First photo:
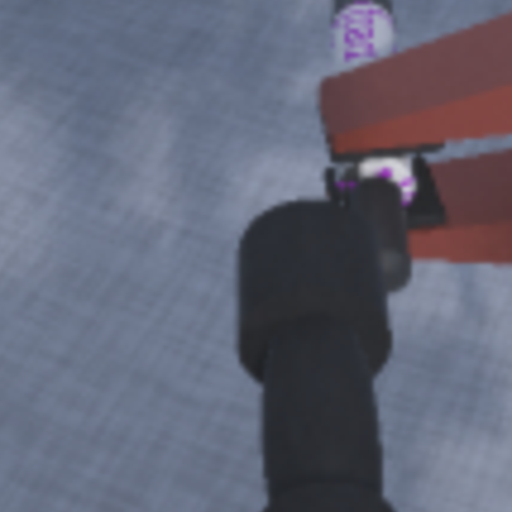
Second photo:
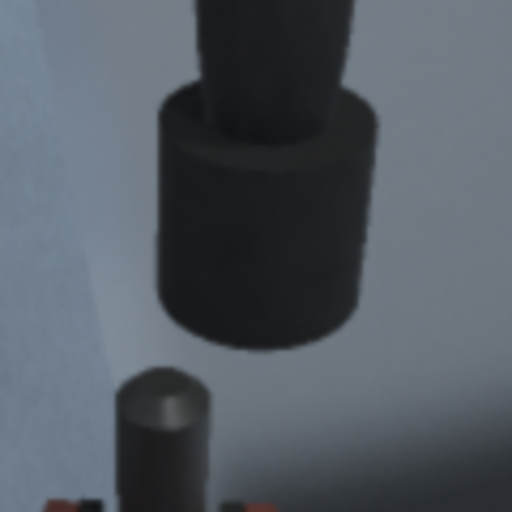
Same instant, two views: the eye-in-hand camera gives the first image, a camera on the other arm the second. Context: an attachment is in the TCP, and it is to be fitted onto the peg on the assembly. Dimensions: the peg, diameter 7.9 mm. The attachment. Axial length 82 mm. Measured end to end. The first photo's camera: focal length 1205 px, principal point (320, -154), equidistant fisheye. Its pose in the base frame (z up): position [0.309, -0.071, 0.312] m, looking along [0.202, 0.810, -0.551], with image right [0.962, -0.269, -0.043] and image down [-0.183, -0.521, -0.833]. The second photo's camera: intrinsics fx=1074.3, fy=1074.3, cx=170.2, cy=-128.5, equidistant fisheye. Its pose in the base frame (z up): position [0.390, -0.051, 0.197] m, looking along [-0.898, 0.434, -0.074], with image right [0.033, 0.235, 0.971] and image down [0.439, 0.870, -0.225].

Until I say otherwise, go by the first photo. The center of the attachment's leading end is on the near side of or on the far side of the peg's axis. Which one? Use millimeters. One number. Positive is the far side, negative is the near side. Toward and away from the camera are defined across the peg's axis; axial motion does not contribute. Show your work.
The first photo: leading end at (308, 253), peg at (382, 282)
The second photo: leading end at (257, 290), peg at (163, 381)
Let g be the gap along the axis, d the offset away from the first photo's camera, and s the offset to the right in the first photo
s ≈ -9.4 mm
In the first photo it looks -4.3 mm out along the axis: 0.64 g + 0.77 d + 0.04 s = -4.3
In the second photo it looks 8.0 mm across the axis (right is positive): -1.0 d - 0.03 s = 8.0
Solving: g = 3.2 mm, d = -7.7 mm
Answer: -7.7

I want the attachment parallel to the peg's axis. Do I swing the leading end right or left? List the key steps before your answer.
Leading end at (308, 253)
30 mm back along its center line: (320, 423)
If it were straight, that would be at (307, 424)
The difference has a component of 13.0 px right
At about 9.53 px/mm, that's 13.0 / 9.53 = 1.4 mm
Its rear end leans asin(1.4 / 30) = 3° that way, so its leading end points left
Answer: right

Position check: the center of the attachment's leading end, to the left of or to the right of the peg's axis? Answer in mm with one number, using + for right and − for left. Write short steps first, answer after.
Leading end at (308, 253), peg at (382, 282)
Gap along the axis ≈ 3.2 mm
Pushed straight on, it lands at (308, 238)
Its miss has a component of 72.7 px left
Scale that way ≈ 7.76 px/mm
Offset = 72.7 / 7.76 = 9.4 mm
Answer: -9.4

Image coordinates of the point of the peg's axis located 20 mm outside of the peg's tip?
(390, 387)

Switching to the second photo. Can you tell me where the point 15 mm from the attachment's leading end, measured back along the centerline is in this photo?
(267, 142)

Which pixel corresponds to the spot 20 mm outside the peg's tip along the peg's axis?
(167, 169)

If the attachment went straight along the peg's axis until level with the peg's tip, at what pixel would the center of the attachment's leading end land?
(255, 319)

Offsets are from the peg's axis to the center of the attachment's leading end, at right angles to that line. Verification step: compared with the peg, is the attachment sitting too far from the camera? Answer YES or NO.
YES

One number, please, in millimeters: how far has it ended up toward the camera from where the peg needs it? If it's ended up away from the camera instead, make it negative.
-9.6 mm
